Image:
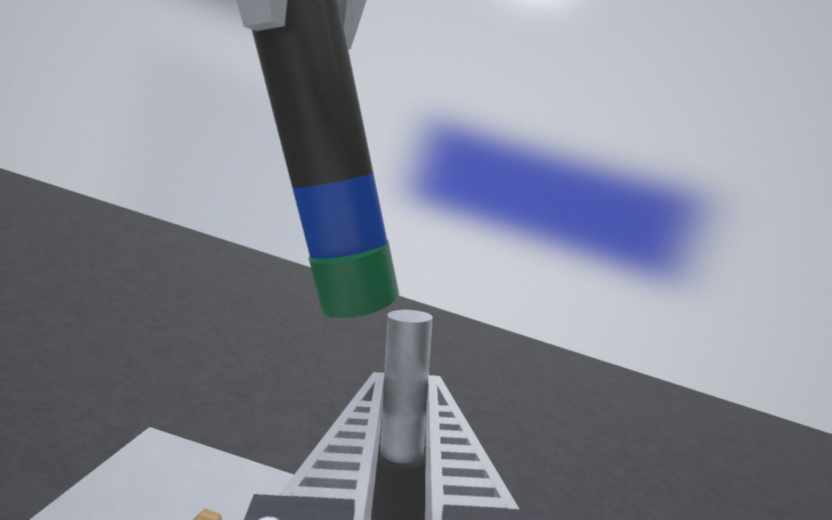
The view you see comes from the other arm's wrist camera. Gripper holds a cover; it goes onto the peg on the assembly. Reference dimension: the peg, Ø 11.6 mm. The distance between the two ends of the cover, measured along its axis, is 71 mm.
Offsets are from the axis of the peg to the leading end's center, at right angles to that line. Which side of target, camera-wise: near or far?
Near.

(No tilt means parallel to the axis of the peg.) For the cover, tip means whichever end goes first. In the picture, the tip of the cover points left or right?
right

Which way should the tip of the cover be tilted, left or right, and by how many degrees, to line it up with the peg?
Left, 14 degrees

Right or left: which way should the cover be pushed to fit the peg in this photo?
It should be pushed to the right.

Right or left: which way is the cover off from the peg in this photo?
It's off to the left.

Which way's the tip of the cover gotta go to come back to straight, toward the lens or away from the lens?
Toward

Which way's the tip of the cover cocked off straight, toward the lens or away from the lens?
Away

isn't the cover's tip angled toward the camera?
no
